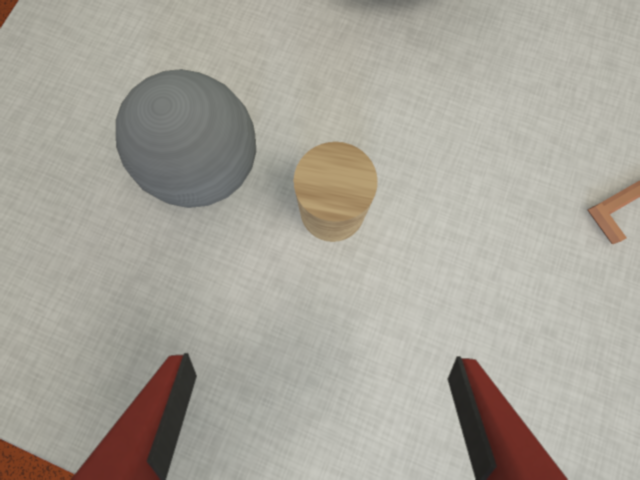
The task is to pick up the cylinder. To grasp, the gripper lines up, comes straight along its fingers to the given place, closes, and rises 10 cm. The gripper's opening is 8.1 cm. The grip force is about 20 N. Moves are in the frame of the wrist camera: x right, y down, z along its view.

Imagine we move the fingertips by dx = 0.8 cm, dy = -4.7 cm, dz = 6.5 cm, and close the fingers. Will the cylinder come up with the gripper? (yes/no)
no
